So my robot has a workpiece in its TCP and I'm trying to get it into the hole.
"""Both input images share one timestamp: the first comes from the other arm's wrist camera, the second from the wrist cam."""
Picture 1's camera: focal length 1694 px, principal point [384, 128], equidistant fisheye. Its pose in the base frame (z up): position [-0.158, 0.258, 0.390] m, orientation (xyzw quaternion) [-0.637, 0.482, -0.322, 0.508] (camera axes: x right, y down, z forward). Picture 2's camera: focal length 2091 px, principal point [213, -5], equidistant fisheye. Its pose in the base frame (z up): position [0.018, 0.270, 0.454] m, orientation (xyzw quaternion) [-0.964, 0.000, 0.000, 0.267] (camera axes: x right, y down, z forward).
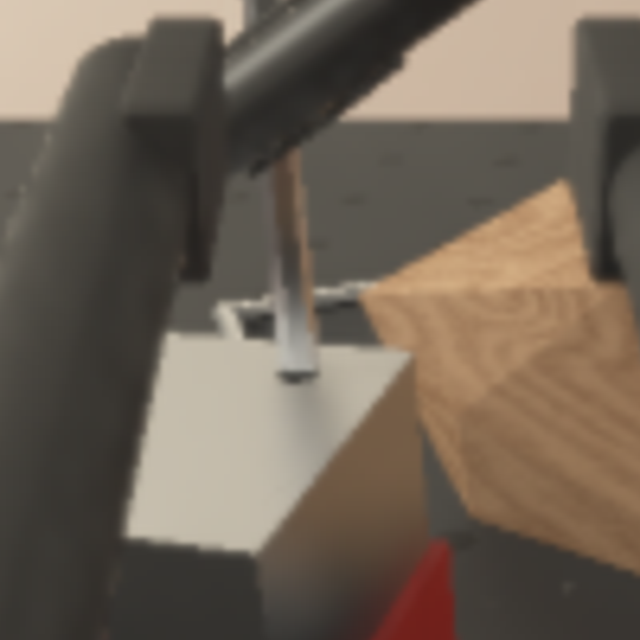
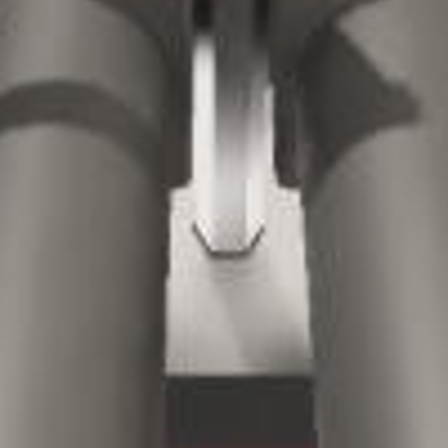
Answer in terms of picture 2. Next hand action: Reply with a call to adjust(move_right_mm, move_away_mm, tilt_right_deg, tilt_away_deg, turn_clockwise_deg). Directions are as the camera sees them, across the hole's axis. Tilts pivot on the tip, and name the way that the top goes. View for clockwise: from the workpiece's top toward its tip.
adjust(0.0, 0.4, 0, 0, 0)

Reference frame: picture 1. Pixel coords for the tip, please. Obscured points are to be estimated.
[300, 366]

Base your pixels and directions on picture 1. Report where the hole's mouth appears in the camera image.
[298, 374]

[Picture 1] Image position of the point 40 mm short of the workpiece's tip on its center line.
[268, 55]

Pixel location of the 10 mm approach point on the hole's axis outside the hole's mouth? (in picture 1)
[290, 300]

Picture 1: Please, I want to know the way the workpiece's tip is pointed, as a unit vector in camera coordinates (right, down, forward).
[0.08, 0.96, 0.28]

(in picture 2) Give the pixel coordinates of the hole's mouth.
[228, 229]

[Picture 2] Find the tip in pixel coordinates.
[228, 227]

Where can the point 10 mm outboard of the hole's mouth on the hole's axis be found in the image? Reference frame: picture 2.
[229, 173]

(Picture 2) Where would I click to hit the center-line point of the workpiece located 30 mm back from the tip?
[231, 36]

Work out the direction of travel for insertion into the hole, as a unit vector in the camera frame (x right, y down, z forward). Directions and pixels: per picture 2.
[0.00, 0.51, 0.86]

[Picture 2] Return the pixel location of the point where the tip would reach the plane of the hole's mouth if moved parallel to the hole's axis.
[228, 233]

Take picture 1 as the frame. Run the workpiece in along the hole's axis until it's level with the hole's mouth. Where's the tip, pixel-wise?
[300, 374]
